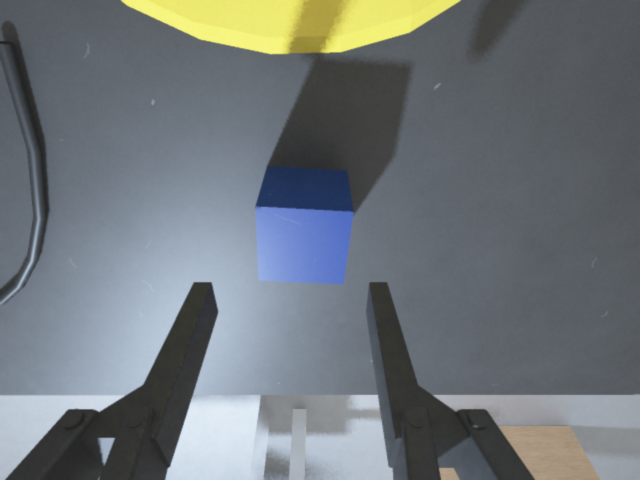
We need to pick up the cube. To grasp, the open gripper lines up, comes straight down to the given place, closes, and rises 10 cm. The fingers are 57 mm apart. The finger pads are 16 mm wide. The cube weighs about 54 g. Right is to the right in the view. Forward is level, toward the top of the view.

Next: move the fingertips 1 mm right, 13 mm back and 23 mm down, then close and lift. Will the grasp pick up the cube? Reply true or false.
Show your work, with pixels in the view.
Open fingertips: [234, 282] and [361, 282]
Their height above the table: 42 mm
Way in: clear.
Between the pads: nothing. They close 3 mm short of it.
Answer: false
